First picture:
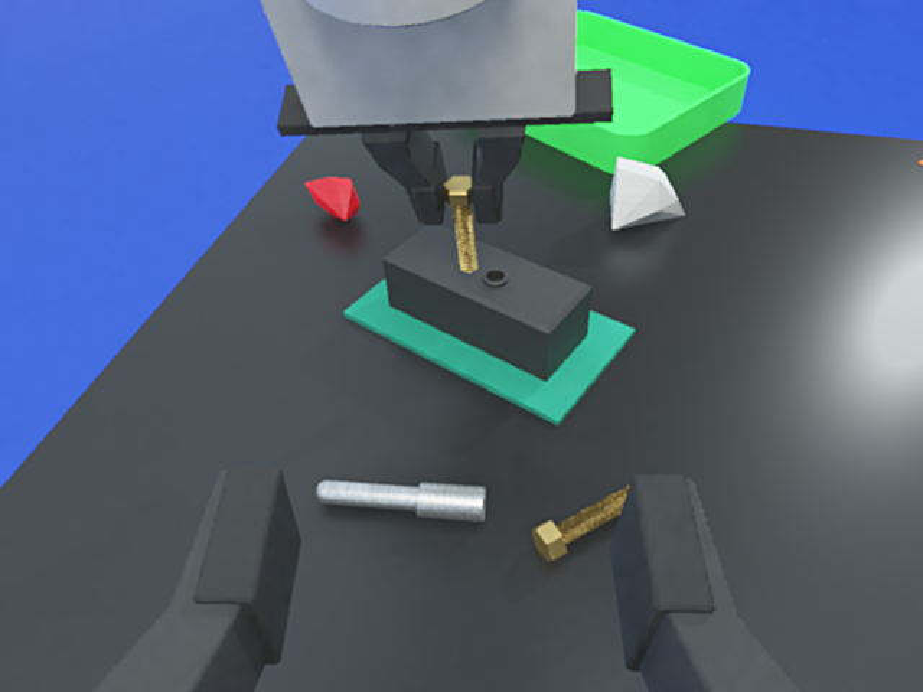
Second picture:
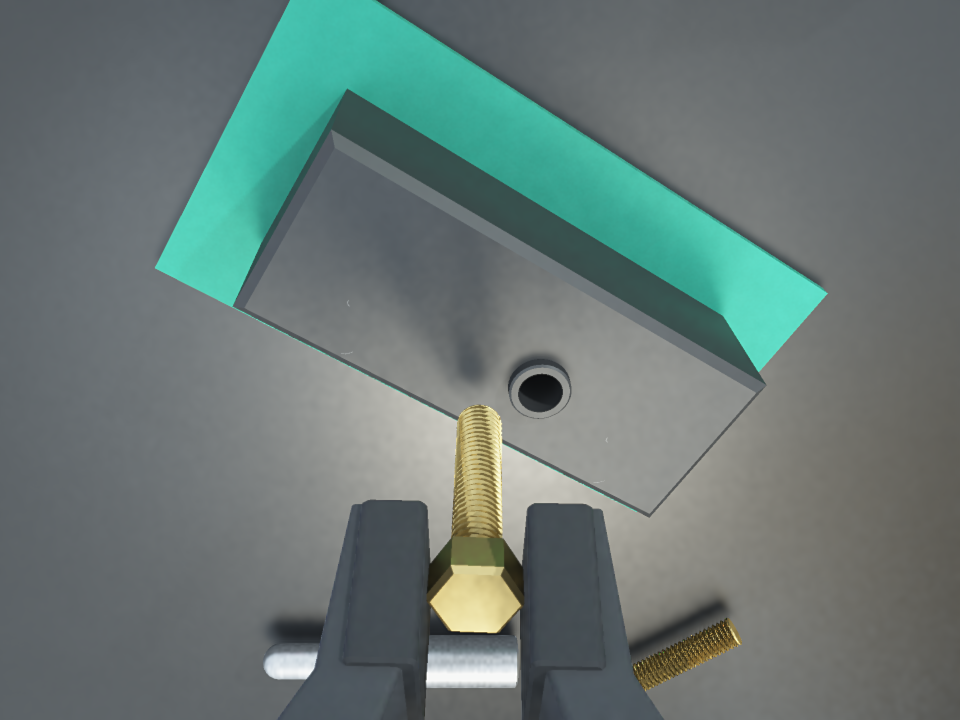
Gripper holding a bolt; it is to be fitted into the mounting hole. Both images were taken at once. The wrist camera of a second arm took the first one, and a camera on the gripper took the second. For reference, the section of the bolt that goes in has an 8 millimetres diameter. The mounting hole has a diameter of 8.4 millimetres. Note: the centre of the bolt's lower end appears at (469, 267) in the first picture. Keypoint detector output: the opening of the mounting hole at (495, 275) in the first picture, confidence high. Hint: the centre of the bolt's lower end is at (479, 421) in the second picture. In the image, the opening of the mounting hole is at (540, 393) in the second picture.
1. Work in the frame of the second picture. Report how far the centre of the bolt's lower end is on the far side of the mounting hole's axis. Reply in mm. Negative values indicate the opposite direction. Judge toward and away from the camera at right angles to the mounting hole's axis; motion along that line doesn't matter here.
0
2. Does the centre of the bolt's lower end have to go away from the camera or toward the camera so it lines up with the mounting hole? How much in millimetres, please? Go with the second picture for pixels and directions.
0 mm
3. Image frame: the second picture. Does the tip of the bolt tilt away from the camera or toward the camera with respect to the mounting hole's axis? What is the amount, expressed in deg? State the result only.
toward, 1°
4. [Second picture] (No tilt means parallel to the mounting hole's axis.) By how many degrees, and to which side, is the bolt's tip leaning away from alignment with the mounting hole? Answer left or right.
3 degrees, right
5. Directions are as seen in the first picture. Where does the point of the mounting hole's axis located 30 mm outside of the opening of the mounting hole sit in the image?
(494, 220)
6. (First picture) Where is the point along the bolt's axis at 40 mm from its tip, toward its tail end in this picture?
(460, 192)
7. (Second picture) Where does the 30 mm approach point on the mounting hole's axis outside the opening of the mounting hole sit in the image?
(559, 492)
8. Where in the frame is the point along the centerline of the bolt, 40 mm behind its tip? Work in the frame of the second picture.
(476, 583)
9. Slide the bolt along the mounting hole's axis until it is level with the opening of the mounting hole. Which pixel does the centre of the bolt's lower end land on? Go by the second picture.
(477, 403)
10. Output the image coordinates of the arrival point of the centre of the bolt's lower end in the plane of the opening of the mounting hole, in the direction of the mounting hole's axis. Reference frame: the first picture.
(469, 278)
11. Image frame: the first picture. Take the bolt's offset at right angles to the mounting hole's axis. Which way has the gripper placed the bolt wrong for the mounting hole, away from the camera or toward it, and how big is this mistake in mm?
Toward the camera, 1 mm.
